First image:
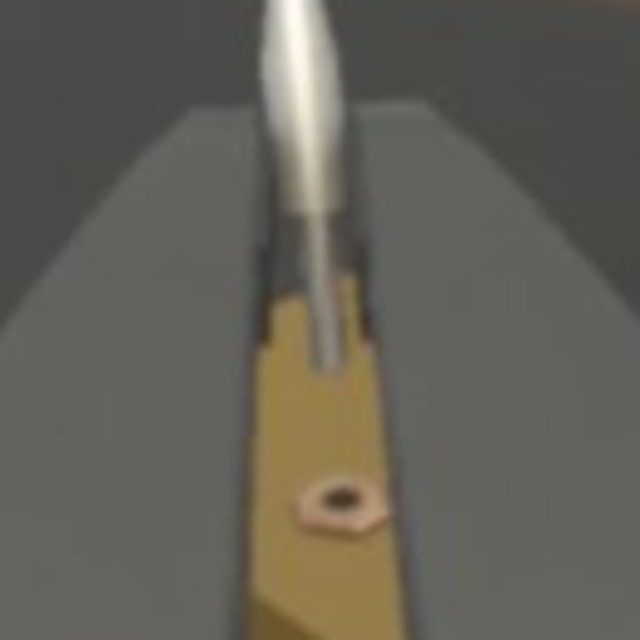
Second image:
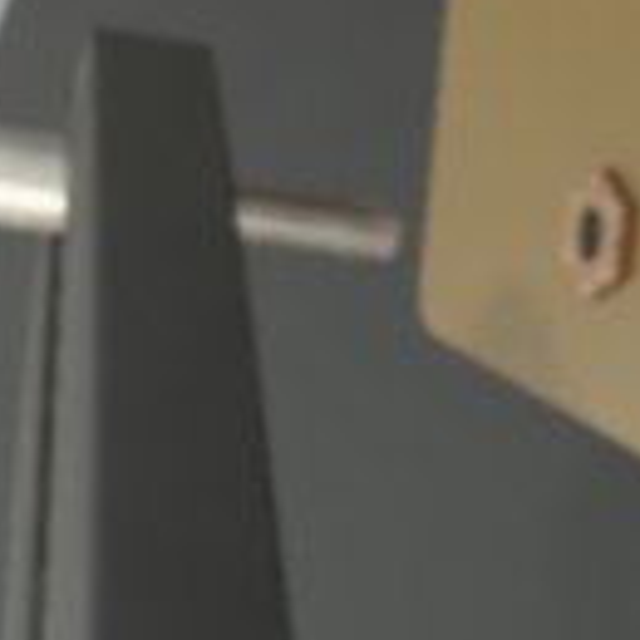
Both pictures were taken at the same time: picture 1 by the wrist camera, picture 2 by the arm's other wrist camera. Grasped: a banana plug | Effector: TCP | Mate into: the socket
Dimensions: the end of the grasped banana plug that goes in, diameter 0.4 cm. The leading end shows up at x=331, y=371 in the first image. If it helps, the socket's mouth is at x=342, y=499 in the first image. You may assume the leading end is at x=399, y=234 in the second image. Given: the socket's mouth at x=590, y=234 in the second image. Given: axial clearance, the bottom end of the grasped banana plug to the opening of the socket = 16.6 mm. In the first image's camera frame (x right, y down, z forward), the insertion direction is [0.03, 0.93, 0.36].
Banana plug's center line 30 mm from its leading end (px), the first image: x=302, y=85
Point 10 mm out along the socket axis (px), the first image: x=339, y=423
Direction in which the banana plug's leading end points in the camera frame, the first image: [0.10, 0.98, 0.18]
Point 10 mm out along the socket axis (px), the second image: x=479, y=229
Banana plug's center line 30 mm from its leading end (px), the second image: x=13, y=177
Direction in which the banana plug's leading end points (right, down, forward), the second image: [0.99, 0.15, 0.07]
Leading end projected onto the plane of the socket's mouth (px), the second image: x=588, y=241
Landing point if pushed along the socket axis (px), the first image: x=335, y=501
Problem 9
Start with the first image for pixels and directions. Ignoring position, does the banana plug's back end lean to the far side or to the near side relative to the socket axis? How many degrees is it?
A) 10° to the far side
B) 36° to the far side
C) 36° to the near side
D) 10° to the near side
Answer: A
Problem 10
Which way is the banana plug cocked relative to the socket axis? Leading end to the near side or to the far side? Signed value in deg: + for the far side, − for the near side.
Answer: -10
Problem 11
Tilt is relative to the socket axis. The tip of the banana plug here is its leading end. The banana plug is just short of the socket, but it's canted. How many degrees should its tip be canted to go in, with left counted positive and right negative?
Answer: +4°
